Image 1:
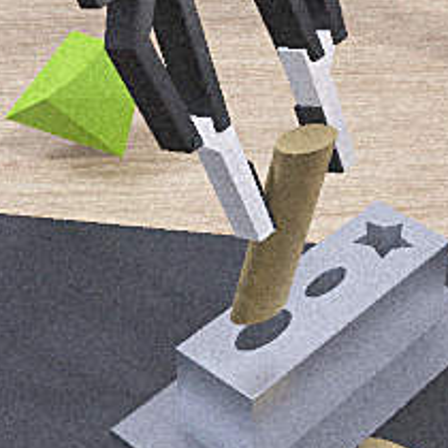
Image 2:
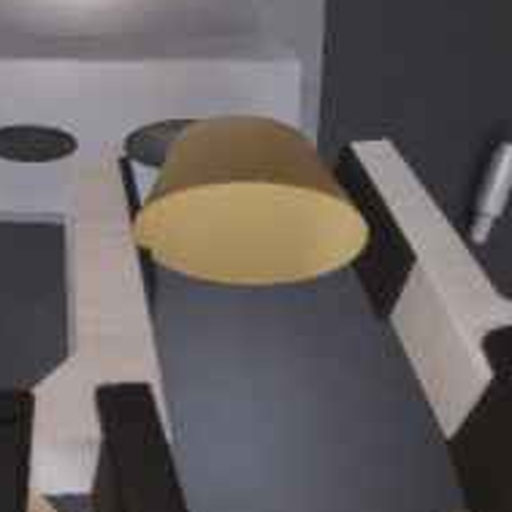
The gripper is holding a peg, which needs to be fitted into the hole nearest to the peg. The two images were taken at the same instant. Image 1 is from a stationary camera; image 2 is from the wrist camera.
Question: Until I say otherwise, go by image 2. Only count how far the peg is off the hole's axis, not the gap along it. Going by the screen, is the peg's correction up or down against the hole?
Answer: The correction is down on the screen.
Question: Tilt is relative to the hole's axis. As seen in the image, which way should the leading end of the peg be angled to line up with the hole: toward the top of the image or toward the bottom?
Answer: top
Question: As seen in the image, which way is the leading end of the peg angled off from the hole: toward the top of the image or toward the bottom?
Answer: bottom
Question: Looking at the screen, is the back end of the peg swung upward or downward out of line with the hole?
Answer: upward
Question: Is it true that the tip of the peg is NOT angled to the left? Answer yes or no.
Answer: yes
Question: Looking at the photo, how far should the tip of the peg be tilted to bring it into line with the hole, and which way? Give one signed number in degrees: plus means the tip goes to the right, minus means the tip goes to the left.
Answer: -11°
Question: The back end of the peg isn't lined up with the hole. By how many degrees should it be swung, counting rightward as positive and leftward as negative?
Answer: +11°
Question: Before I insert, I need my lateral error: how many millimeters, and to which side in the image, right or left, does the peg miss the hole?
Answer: 11.5 mm, right
